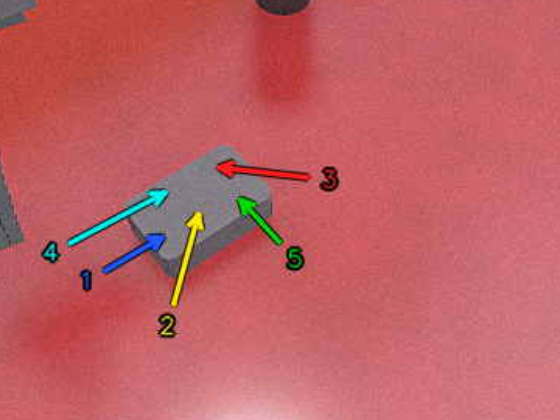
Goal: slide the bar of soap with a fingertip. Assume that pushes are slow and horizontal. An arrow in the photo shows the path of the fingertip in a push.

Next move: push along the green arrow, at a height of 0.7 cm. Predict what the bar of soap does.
It slides, and turns counterclockwise by about 35° (seen from above).
